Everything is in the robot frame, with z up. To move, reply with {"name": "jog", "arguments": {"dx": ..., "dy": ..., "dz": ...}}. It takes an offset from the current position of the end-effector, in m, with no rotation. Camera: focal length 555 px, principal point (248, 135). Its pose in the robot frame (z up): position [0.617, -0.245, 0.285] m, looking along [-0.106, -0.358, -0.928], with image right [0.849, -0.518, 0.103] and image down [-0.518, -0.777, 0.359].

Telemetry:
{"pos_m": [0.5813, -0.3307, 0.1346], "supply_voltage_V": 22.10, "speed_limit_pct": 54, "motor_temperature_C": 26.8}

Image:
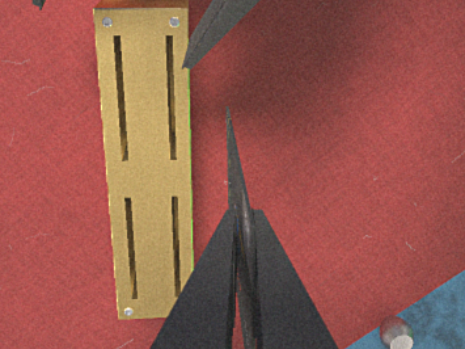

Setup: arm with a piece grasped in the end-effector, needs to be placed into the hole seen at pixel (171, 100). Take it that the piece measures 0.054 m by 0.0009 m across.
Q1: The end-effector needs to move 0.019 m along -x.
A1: {"name": "jog", "arguments": {"dx": -0.0190, "dy": 0.0000, "dz": 0.0000}}
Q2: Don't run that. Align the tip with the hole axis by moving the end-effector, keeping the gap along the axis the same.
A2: {"name": "jog", "arguments": {"dx": -0.0094, "dy": 0.0269, "dz": 0.0000}}
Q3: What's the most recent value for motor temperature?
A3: 26.8 C
